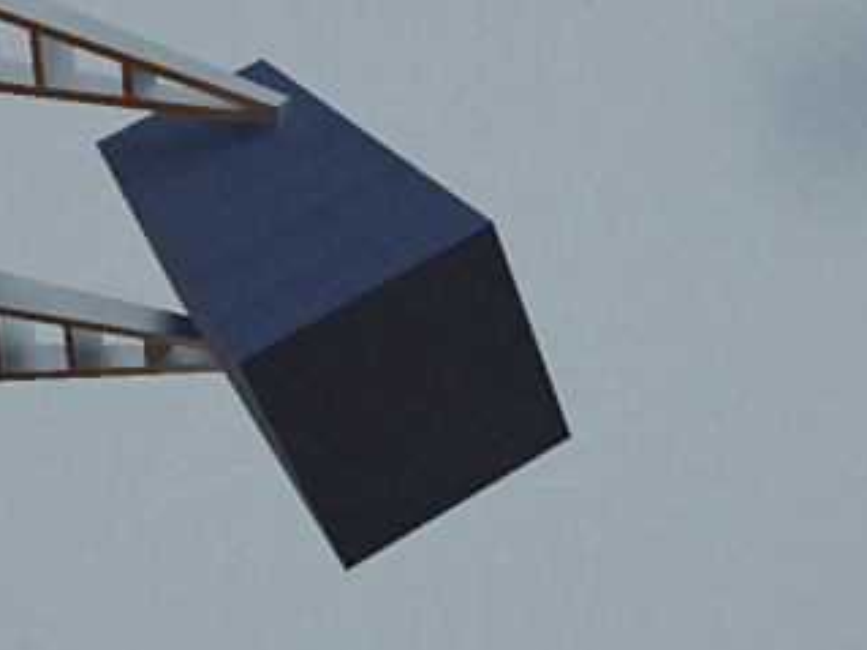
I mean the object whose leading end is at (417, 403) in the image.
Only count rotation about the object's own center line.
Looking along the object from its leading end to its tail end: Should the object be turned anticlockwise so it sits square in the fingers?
No
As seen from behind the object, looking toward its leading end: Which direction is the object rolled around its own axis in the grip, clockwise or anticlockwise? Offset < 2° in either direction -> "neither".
Clockwise
